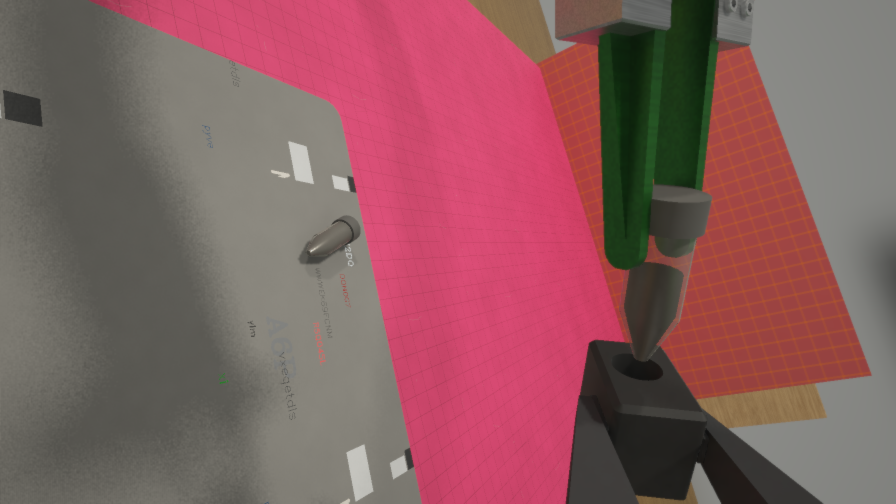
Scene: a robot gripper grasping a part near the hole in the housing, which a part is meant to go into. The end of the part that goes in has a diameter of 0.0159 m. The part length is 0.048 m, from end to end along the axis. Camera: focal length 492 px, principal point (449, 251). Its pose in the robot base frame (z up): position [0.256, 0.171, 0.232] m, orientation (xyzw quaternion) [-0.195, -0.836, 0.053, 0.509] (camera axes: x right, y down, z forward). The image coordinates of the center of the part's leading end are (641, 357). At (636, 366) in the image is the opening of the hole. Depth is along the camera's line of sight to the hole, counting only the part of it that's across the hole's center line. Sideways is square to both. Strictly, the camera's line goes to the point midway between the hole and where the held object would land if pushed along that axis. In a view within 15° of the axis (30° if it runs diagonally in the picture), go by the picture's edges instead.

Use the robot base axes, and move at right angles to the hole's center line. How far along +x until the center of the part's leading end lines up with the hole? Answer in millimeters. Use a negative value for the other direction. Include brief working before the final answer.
Move right ≈ -0.7 mm, along [0.03, 0.48, 0.88]
Move to the far side ≈ 24.3 mm, along [-1.00, 0.01, 0.03]
x: -0.7 × 0.03 + 24.3 × -1.0 = -24.3 mm
=> -24.3
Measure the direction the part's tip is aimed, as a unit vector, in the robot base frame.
[-0.05, 0.89, -0.45]
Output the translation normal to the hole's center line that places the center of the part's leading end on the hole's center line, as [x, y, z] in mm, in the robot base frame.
[-24.3, 0.0, 0.0]
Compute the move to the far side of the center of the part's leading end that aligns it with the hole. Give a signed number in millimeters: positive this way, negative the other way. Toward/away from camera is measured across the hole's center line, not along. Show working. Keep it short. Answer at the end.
Tip at (641, 357), hole at (636, 366)
Gap along the axis ≈ 16.3 mm
Pushed straight in, it lands at (630, 405)
Its miss has a component of 38.9 px to the near side
Scale that way ≈ 1.6 px/mm
Offset = 38.9 / 1.6 = 24.3 mm
=> 24.3
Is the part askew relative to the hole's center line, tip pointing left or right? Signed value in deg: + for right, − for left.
2
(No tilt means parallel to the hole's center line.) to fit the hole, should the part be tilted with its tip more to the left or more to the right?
left
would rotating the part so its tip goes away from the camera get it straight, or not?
no
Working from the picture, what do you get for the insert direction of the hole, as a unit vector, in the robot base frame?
[0.00, 0.88, -0.48]
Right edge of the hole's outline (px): (663, 373)
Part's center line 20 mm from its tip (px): (652, 294)
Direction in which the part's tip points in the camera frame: [-0.02, 0.94, 0.35]
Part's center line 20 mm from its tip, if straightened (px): (654, 293)
